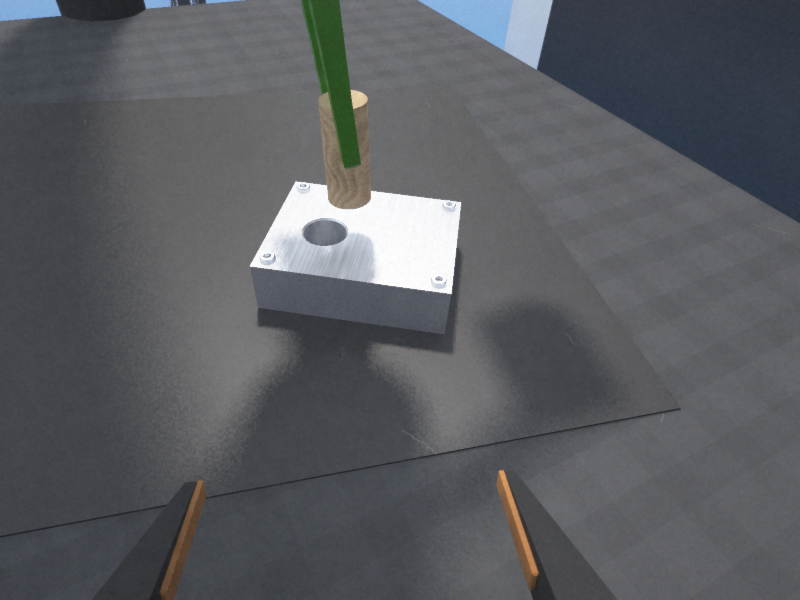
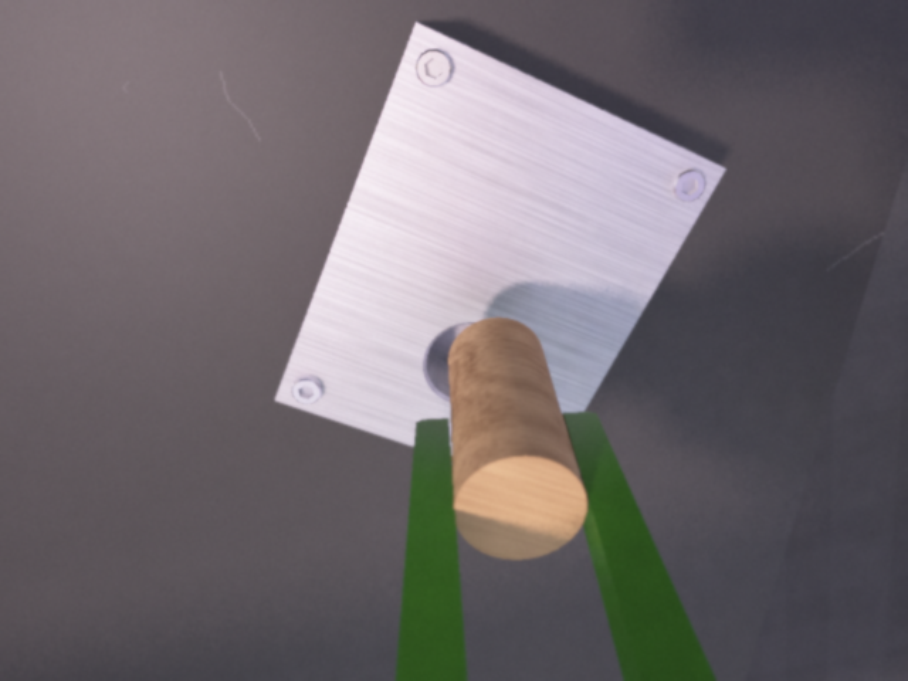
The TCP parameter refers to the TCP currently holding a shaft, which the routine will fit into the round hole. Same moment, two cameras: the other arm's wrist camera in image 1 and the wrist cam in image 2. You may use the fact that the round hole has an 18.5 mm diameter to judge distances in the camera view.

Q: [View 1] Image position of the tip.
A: (349, 197)

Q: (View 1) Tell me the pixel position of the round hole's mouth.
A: (325, 231)

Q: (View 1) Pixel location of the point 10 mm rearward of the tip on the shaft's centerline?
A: (348, 175)

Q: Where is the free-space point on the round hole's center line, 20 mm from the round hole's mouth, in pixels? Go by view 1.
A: (322, 191)

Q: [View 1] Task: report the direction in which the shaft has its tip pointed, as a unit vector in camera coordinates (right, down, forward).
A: [-0.01, 0.72, 0.69]

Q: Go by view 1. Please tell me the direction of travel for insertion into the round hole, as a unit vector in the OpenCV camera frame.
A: [-0.05, 0.71, 0.70]

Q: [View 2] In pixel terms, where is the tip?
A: (496, 360)

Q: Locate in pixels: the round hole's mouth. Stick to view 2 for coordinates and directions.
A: (469, 365)

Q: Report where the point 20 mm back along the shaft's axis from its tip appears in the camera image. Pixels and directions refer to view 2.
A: (506, 422)

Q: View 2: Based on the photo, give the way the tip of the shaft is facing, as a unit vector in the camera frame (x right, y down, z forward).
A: [-0.02, -0.46, 0.89]

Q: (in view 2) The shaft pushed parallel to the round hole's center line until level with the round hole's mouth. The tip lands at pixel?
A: (486, 320)

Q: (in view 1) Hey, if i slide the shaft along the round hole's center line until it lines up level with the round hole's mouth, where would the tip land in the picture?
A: (350, 233)

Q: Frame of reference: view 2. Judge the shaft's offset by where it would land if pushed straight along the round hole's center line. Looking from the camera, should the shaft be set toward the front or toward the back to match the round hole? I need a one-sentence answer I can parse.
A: It should be set toward the back.

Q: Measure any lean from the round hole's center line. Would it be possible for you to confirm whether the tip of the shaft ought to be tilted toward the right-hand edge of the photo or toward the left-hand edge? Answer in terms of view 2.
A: It ought to be tilted toward the left-hand edge.

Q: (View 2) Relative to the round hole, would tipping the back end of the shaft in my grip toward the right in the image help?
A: Yes

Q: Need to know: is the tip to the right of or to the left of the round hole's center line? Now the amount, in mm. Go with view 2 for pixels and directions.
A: 5.3 mm right

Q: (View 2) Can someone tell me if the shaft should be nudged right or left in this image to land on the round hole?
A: It should be nudged left.

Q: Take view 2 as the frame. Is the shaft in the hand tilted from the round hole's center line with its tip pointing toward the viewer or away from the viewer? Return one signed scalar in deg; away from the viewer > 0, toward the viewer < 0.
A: -2

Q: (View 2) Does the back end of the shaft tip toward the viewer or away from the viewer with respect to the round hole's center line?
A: Away
